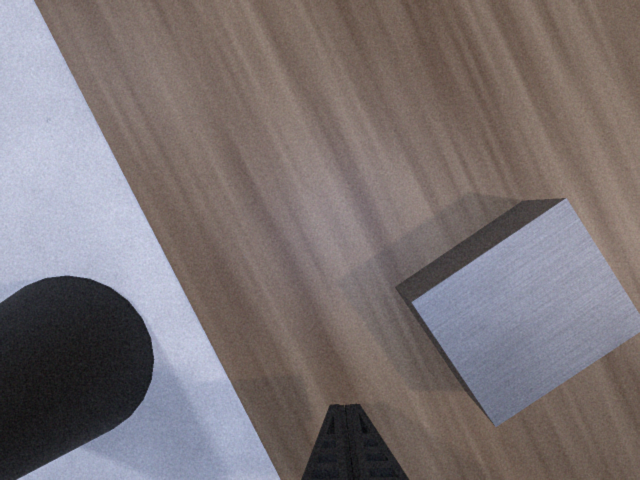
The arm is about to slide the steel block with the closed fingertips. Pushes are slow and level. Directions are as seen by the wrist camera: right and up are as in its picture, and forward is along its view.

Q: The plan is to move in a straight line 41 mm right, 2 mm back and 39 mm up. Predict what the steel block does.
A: It slides, and turns clockwise by about 30° (seen from above).

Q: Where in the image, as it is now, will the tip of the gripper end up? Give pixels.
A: (485, 292)
